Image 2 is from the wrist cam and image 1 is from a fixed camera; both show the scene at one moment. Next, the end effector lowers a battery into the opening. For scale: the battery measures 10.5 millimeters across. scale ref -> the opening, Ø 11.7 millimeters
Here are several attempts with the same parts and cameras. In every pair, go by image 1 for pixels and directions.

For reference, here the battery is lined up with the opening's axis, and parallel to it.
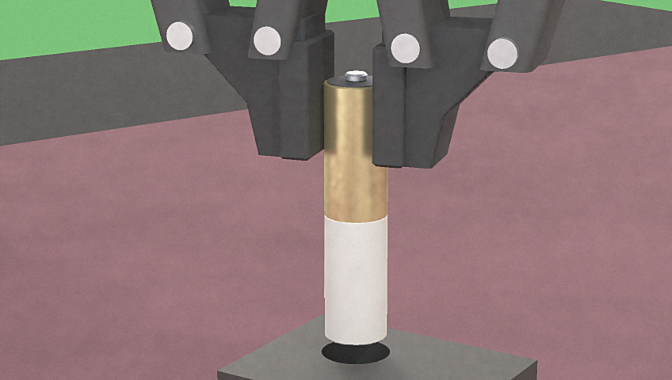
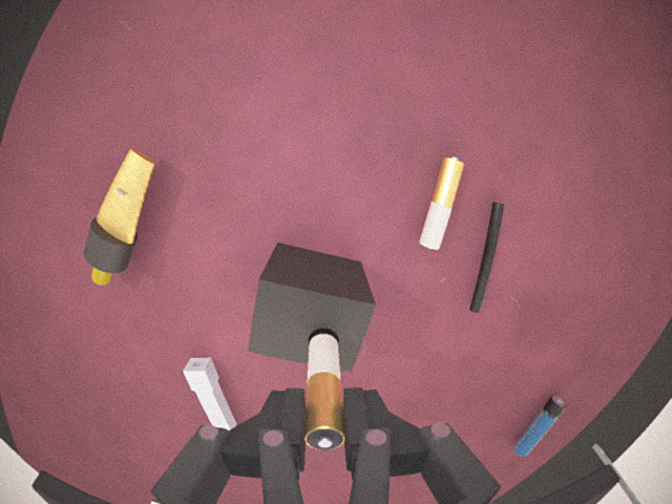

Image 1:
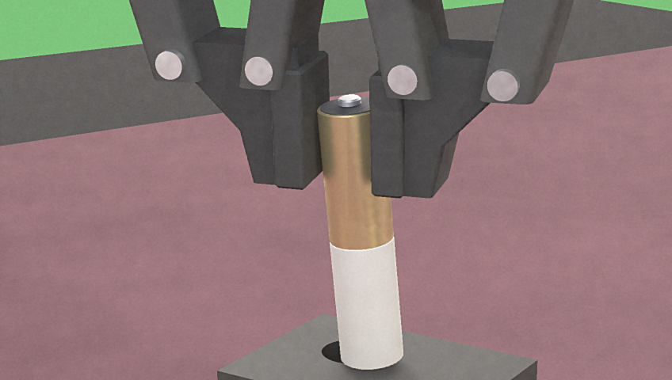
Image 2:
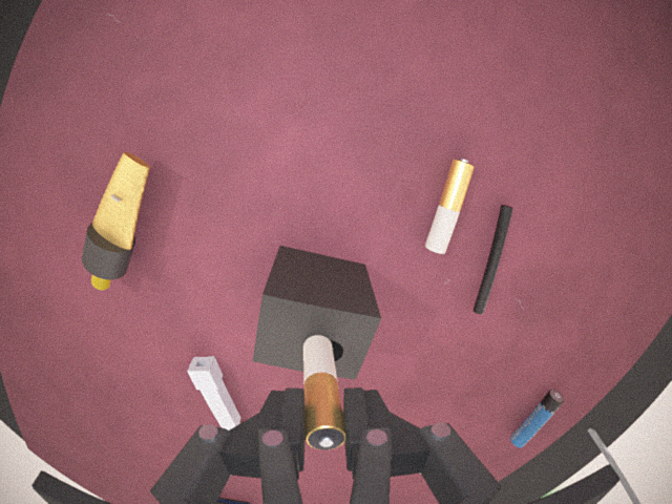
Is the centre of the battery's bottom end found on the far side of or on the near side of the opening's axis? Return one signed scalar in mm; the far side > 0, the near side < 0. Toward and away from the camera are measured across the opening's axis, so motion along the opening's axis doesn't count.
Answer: -4.4
